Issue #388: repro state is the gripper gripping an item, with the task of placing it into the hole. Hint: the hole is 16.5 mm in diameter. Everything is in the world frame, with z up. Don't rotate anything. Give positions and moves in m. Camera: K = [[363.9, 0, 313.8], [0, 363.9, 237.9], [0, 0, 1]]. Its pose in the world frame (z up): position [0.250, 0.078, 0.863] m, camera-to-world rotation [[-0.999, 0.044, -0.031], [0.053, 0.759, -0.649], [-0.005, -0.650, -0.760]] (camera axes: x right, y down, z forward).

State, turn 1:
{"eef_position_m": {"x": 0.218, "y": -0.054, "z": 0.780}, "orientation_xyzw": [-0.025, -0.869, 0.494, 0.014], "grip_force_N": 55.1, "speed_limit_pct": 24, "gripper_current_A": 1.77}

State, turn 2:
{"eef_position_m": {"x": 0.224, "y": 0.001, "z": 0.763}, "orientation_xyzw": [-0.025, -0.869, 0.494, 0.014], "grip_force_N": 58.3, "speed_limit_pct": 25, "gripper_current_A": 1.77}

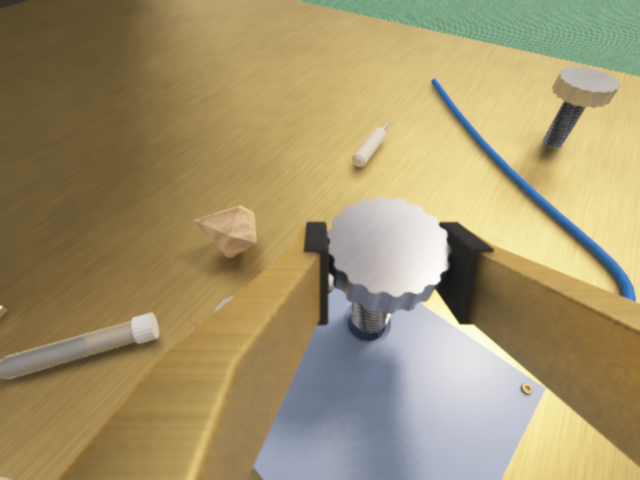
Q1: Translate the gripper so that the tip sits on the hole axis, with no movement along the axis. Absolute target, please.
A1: {"x": 0.225, "y": 0.002, "z": 0.763}
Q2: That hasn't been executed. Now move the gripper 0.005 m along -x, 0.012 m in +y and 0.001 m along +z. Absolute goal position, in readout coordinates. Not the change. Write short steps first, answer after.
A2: Now at {"x": 0.224, "y": 0.001, "z": 0.763}
Move by {"x": -0.005, "y": 0.012, "z": 0.001}
x: 0.224 - 0.005 = 0.219
y: 0.001 + 0.012 = 0.013
z: 0.763 + 0.001 = 0.764
Answer: {"x": 0.219, "y": 0.013, "z": 0.764}
